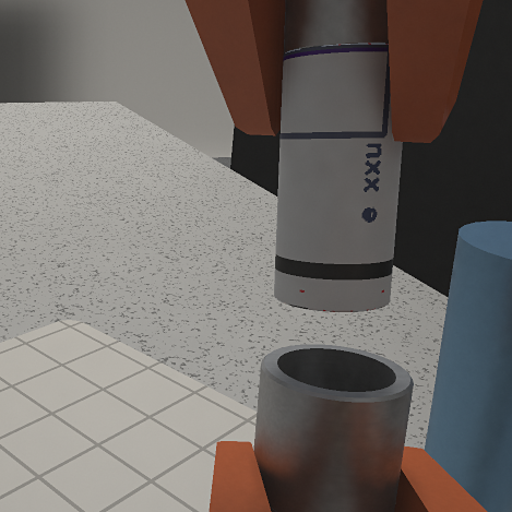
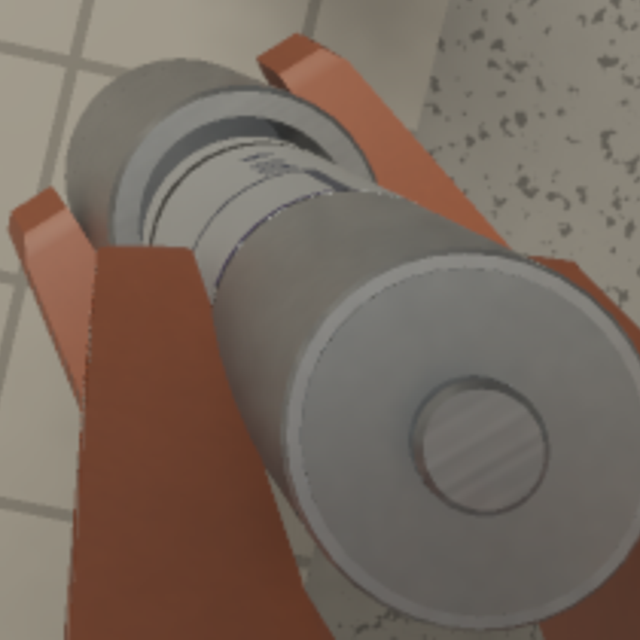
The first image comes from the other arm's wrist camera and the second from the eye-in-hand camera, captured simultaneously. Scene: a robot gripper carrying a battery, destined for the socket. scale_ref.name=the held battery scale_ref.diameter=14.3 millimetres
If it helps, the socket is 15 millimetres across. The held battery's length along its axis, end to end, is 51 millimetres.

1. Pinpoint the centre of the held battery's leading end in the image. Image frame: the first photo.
(330, 300)
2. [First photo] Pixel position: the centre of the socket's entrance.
(335, 368)
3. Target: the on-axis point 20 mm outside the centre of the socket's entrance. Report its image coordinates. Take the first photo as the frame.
(352, 218)
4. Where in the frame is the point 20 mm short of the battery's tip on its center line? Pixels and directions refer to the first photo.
(339, 141)
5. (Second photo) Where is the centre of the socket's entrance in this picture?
(247, 225)
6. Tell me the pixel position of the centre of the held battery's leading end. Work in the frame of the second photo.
(253, 248)
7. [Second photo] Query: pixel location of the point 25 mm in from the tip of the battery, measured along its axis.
(335, 319)
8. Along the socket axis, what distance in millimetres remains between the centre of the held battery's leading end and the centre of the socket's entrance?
9.1 mm
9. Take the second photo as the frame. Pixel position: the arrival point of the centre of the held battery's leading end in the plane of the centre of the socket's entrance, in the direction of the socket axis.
(223, 224)
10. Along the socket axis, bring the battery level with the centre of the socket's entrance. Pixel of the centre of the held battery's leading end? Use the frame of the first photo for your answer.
(323, 365)
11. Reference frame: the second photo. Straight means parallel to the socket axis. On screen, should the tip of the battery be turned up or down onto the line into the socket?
up
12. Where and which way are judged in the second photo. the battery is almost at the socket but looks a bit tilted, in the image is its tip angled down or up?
its tip is angled down.
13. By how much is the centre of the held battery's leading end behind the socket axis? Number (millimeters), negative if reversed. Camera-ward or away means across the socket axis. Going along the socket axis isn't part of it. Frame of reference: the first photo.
0.4
